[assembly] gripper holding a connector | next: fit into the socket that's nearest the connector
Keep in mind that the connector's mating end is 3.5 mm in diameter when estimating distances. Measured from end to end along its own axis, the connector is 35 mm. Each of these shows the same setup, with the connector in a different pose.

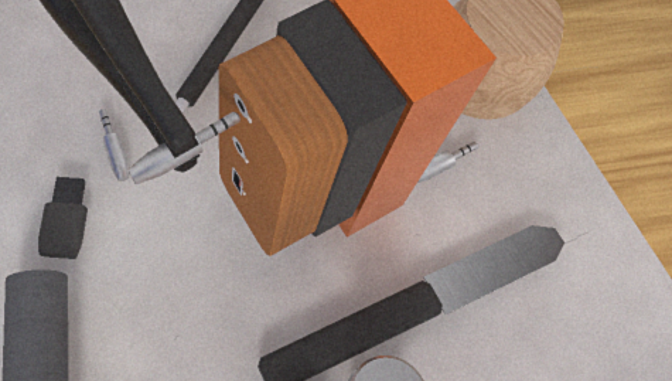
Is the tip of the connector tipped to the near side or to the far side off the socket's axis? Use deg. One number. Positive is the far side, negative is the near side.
0

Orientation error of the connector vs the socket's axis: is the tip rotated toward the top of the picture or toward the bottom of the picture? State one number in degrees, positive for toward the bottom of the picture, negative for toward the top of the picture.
-3

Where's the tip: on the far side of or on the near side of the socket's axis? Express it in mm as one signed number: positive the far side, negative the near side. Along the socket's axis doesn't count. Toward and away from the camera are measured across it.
-0.8

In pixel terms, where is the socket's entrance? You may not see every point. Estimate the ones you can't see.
(241, 105)

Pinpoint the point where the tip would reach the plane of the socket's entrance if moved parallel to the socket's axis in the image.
(245, 112)

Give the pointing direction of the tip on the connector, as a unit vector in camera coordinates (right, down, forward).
[0.85, -0.48, 0.23]

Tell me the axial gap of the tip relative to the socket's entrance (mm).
2.5

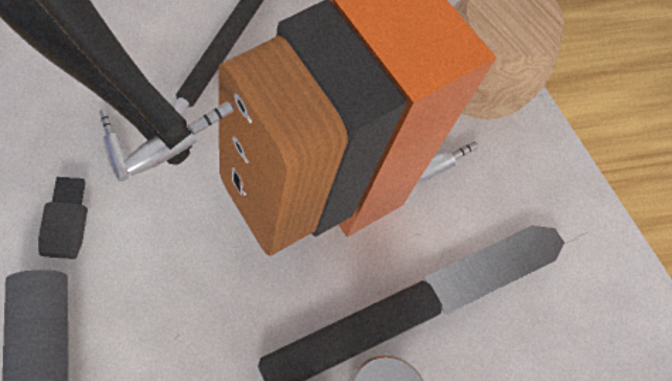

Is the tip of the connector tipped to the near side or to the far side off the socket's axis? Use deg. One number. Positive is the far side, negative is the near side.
-8

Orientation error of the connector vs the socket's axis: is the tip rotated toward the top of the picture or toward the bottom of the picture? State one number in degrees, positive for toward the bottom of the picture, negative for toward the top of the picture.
-4

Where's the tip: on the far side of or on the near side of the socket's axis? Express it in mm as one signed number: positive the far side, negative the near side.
0.2

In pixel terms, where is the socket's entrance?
(241, 105)

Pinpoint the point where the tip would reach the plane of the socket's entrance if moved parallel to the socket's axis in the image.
(239, 101)

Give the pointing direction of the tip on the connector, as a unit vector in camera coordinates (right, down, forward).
[0.85, -0.51, 0.08]

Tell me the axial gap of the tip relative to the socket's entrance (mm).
2.3

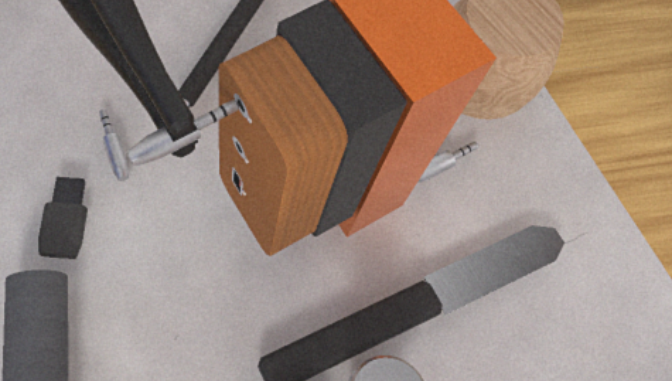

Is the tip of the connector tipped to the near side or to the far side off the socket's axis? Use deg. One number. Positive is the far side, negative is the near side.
-1

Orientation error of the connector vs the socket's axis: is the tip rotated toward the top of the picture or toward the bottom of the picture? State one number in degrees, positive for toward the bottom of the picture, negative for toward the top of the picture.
0

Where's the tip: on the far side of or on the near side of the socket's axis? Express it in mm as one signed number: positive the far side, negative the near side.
2.8

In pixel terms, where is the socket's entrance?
(241, 105)

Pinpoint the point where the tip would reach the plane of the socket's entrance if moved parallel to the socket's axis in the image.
(237, 103)

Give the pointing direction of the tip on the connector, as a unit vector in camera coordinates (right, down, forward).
[0.87, -0.45, 0.20]

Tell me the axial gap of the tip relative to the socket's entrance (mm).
0.2

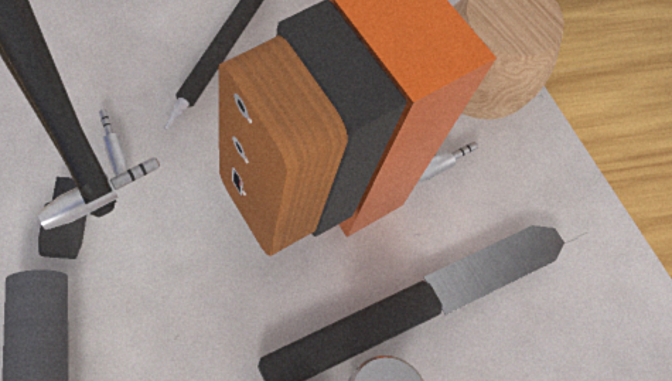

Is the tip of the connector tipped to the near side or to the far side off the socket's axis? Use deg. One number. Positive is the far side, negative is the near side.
0

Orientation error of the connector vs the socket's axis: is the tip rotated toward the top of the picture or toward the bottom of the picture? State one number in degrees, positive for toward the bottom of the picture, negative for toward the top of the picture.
0

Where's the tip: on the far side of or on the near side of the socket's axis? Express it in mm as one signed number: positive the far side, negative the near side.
-4.2

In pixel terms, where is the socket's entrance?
(241, 105)

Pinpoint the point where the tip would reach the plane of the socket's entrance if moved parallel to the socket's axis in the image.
(249, 114)

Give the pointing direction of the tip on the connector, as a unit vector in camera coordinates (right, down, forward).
[0.87, -0.44, 0.22]

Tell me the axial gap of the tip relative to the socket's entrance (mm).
29.0

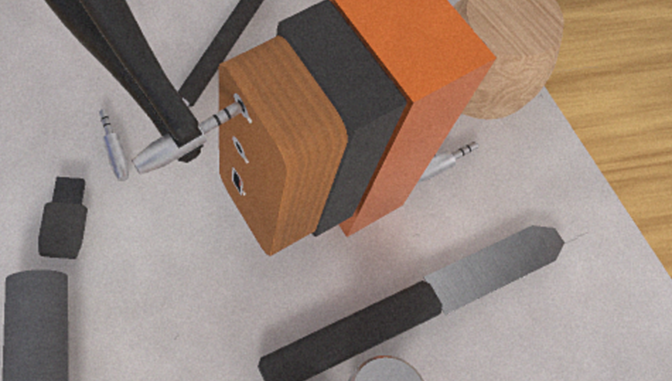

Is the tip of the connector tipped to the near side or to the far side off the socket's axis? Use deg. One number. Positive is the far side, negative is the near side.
1

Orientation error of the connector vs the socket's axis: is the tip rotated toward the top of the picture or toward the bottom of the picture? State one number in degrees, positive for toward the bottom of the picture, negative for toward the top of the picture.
-3

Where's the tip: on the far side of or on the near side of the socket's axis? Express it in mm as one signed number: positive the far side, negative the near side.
0.1

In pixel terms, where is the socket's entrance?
(241, 105)

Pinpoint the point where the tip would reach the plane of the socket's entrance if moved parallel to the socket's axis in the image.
(241, 105)

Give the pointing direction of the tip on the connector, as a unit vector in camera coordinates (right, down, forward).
[0.84, -0.49, 0.23]

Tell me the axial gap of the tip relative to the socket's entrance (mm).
0.2

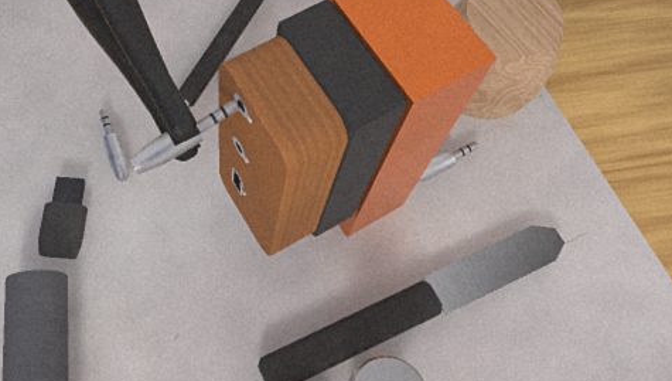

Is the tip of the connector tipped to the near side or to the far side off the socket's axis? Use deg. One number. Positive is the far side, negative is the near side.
-4

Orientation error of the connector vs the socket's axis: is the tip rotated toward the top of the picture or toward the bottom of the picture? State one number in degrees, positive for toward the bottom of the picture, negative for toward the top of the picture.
-4

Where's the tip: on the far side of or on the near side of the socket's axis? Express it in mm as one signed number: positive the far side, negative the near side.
0.7

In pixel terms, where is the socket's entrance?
(241, 105)

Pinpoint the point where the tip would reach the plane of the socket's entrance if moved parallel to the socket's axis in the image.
(239, 103)

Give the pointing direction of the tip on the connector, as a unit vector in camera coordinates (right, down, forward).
[0.85, -0.51, 0.16]

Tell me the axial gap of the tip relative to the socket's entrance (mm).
0.6

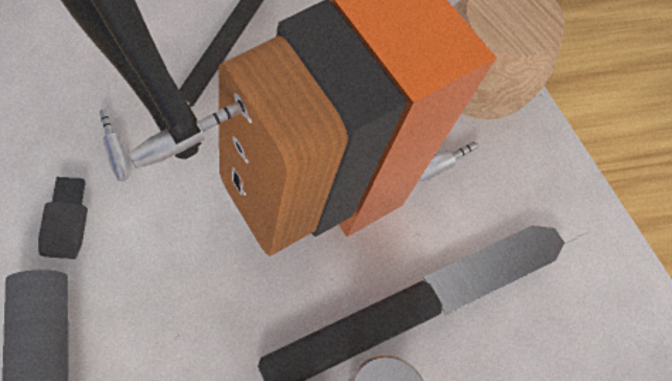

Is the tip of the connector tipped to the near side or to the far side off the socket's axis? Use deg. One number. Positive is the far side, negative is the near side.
0

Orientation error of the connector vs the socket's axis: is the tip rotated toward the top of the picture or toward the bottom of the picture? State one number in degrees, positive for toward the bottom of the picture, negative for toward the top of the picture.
0

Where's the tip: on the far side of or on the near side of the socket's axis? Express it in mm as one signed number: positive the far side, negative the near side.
0.0

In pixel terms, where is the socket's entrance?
(241, 105)

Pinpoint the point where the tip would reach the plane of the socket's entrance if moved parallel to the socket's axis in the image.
(241, 105)

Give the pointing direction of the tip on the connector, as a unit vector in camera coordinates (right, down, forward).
[0.87, -0.44, 0.22]

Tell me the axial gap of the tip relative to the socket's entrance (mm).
0.2

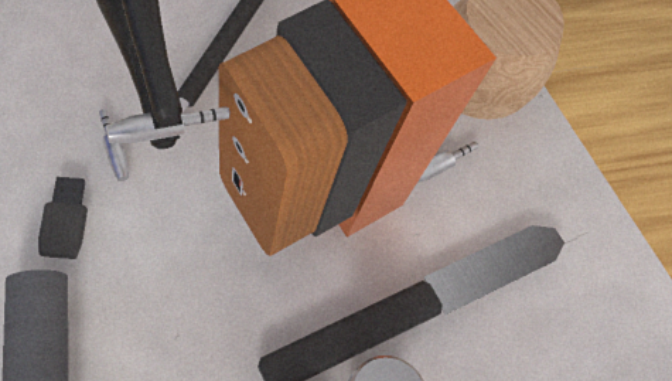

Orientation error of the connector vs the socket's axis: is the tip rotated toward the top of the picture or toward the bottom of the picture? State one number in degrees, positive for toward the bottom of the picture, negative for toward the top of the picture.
16

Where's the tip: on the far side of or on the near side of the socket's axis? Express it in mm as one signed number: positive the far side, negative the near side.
-1.8

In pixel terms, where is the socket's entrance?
(241, 105)

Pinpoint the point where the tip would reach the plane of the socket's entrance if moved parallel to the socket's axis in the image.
(242, 105)

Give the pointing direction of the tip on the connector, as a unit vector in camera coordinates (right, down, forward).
[0.96, -0.17, 0.24]

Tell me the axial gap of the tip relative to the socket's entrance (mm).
4.5
